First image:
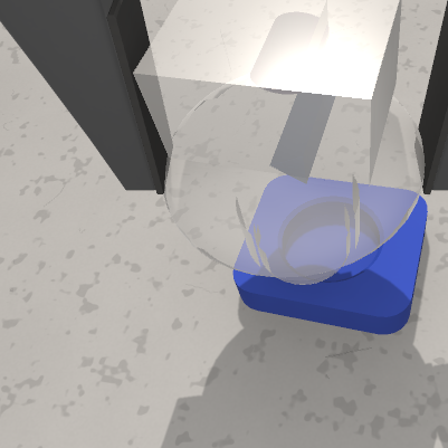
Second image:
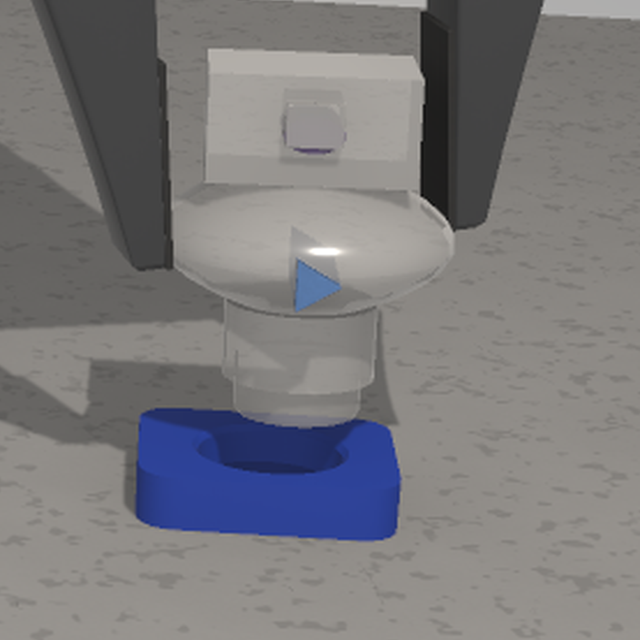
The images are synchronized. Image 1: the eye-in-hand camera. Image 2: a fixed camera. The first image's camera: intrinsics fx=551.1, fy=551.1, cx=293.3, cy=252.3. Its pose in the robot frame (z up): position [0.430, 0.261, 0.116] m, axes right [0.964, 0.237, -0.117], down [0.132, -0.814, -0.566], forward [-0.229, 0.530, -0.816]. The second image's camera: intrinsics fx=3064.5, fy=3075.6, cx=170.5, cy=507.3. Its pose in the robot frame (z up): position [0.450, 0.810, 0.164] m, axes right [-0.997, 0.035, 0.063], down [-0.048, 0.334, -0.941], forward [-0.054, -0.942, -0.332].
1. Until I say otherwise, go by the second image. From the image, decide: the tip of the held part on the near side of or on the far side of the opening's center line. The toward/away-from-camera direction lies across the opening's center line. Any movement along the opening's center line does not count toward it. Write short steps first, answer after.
The second image: leading end at (295, 410), opening at (270, 448)
The first image: leading end at (304, 247), opening at (330, 237)
Let g be the gap along the axis, d the offset away from the second image's camera, and s the offset to the right in the second image
s ≈ 3.6 mm
In the second image it looks 6.5 mm out along the axis: 0.95 g + 0.31 d = 6.5
In the first image it looks -1.7 mm out along the axis: 0.59 g - 0.75 d + 0.3 s = -1.7
Solving: g = 4.5 mm, d = 7.2 mm
Answer: far side

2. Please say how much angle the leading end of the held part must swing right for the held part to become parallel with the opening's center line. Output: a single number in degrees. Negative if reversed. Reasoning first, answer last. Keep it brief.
Leading end at (295, 410)
50 mm back along its center line: (311, 108)
If it were straight, that would be at (319, 110)
The difference has a component of 8.6 px left
At about 6.27 px/mm, that's 8.6 / 6.27 = 1.4 mm
Its tail end leans asin(1.4 / 50) = 2° that way, so its leading end points right
Answer: -2

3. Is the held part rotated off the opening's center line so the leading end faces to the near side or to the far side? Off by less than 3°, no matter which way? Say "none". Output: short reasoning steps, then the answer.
If it were straight, the held part would be seen about 73° from end-on
It's seen about 74° from end-on
Its tail end leans 74 - 73 = 1° to the far side, so its leading end points to the near side
Answer: none

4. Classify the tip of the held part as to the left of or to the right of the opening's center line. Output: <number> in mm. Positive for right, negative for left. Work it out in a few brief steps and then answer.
Leading end at (295, 410), opening at (270, 448)
Gap along the axis ≈ 4.5 mm
Pushed straight in, it lands at (293, 436)
Its miss has a component of 21.9 px right
Scale that way ≈ 6.1 px/mm
Offset = 21.9 / 6.1 = 3.6 mm
Answer: 3.6

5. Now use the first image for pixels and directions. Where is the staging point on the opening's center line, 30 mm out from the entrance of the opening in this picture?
(320, 147)

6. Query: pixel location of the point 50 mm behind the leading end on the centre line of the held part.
(277, 70)

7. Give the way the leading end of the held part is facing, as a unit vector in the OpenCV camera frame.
[0.10, 0.54, 0.84]

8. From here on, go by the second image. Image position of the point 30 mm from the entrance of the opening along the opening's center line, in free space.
(284, 269)

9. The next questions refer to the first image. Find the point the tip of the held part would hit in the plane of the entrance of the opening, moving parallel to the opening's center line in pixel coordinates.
(306, 257)

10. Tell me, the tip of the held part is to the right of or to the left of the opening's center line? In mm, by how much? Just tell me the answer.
left, 6.2 mm

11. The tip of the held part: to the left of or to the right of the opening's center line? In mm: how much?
left, 6.2 mm

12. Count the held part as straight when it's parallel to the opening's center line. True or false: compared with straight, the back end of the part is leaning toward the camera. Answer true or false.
true

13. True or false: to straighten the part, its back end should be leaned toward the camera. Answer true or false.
false
